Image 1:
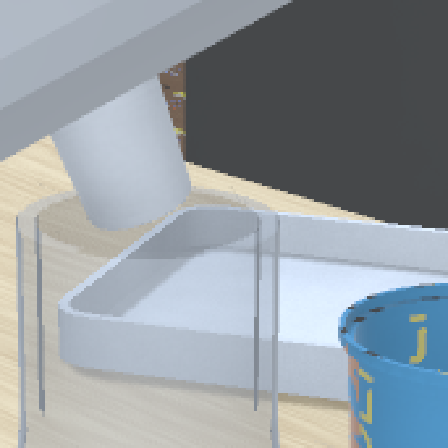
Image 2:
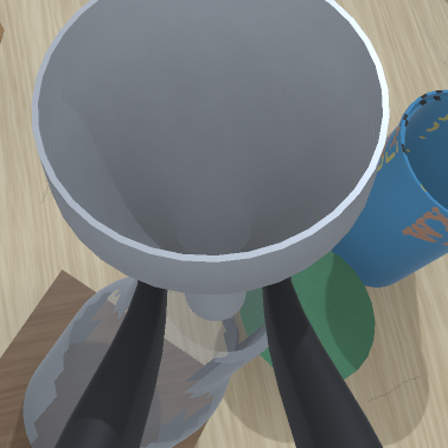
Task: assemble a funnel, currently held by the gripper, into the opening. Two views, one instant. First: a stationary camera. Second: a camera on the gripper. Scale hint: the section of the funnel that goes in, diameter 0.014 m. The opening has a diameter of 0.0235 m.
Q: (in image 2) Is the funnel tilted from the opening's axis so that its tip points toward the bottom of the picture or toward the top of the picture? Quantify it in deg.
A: 1° down
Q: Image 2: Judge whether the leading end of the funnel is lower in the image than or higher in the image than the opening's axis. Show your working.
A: Tip at (215, 291), opening at (219, 290)
Gap along the axis ≈ 2.6 mm
Pushed straight in, it lands at (210, 296)
Its miss has a component of 7.5 px toward the bottom of the picture
Scale that way ≈ 5.09 px/mm
Offset = 7.5 / 5.09 = 1.5 mm
Answer: Lower
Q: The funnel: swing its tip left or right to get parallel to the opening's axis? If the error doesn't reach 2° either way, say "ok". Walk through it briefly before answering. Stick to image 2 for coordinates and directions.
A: Tip at (215, 291)
50 mm back along its center line: (211, 158)
If it were straight, that would be at (339, 171)
The difference has a component of 120.4 px left
At about 6.68 px/mm, that's 120.4 / 6.68 = 18.0 mm
Its tail end leans asin(18.0 / 50) = 21° that way, so its tip points right
Answer: Left
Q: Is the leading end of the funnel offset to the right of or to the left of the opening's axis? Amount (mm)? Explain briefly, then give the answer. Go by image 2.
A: Tip at (215, 291), opening at (219, 290)
Gap along the axis ≈ 2.6 mm
Pushed straight in, it lands at (210, 296)
Its miss has a component of 8.9 px left
Scale that way ≈ 5.05 px/mm
Offset = 8.9 / 5.05 = 1.8 mm
Answer: 1.8 mm left
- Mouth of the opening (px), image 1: (148, 219)
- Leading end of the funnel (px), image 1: (140, 201)
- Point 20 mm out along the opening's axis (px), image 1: (147, 30)
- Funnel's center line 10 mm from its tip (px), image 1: (107, 116)
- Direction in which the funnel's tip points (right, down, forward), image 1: [0.27, 0.82, 0.51]
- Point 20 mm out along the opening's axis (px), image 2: (260, 250)
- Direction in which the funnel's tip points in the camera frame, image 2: [0.02, 0.51, 0.86]
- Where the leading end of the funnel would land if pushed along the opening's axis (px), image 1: (140, 225)
